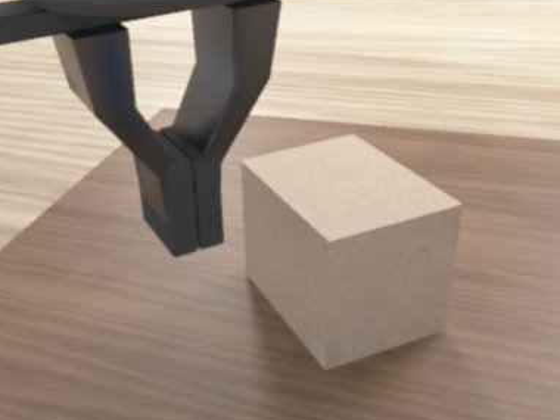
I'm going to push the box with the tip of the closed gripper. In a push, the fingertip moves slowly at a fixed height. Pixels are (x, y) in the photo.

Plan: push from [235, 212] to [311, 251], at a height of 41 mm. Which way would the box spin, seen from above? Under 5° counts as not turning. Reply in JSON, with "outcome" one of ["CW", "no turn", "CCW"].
{"outcome": "CCW"}

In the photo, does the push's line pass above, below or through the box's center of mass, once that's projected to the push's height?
Below it

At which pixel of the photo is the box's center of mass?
[340, 242]

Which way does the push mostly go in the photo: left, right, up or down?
right
